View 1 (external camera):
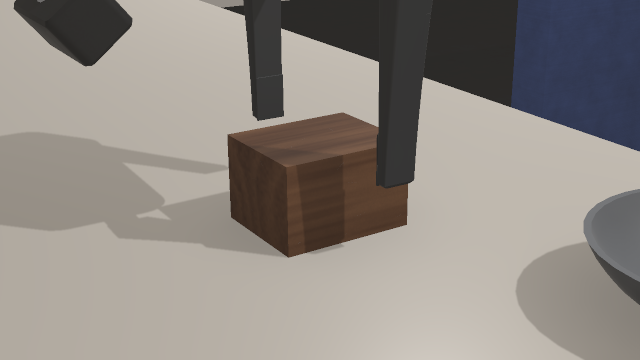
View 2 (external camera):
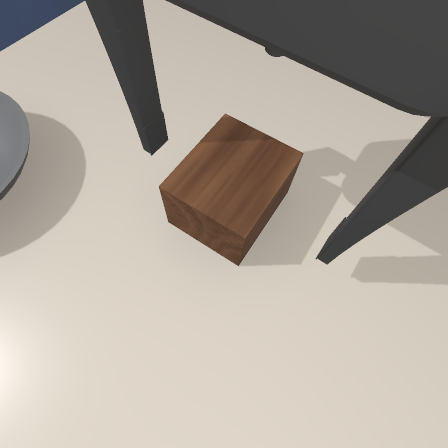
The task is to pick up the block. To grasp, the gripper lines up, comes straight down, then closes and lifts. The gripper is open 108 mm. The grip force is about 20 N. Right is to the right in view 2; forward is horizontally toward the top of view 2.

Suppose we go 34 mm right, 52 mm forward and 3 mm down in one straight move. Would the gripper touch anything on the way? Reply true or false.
false
